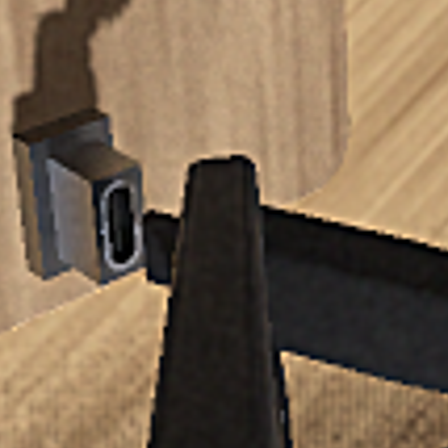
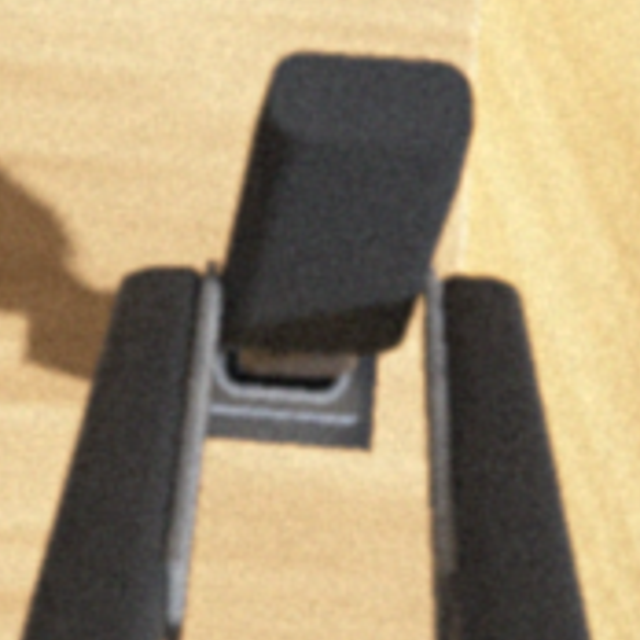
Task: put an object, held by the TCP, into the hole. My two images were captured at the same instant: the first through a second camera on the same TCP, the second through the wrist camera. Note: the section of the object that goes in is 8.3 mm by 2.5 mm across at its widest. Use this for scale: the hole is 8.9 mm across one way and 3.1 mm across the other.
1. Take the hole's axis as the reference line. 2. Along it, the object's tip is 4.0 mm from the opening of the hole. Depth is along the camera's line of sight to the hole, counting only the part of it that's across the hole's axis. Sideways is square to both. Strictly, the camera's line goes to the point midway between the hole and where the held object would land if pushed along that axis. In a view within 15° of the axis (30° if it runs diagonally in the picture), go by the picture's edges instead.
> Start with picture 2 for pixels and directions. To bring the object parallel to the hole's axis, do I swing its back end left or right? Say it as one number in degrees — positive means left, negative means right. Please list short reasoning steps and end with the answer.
Tip at (297, 360)
30 mm back along its center line: (365, 125)
If it were straight, that would be at (326, 325)
The difference has a component of 41.1 px right
At about 16.39 px/mm, that's 41.1 / 16.39 = 2.5 mm
Its back end leans asin(2.5 / 30) = 5° that way, so its tip points left
Answer: 5
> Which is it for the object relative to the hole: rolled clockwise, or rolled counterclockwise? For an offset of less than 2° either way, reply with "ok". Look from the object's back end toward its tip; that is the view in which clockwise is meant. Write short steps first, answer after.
Across its tip, its midline runs from (241, 357) to (353, 362)
Matched to the hole, that would run from (241, 354) to (353, 366)
So it's rolled about 4° counterclockwise
Answer: Counterclockwise
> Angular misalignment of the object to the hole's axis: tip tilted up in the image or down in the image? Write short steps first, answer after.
Tip at (297, 360)
30 mm back along its center line: (365, 125)
If it were straight, that would be at (326, 325)
The difference has a component of 206.7 px up in the image
At about 16.77 px/mm, that's 206.7 / 16.77 = 12.3 mm
Its back end leans asin(12.3 / 30) = 24° that way, so its tip points down in the image
Answer: Down
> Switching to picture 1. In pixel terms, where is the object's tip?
(148, 245)
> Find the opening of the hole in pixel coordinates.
(120, 225)
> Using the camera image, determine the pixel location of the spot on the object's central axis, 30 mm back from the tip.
(436, 320)
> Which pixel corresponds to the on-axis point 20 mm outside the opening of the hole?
(247, 302)
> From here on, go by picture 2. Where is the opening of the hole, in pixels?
(281, 368)
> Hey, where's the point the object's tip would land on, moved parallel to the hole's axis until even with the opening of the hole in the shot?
(294, 364)
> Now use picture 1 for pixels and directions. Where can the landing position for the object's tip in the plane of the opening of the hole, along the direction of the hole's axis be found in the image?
(124, 231)
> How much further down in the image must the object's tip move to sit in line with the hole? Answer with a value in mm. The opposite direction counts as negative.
-0.3
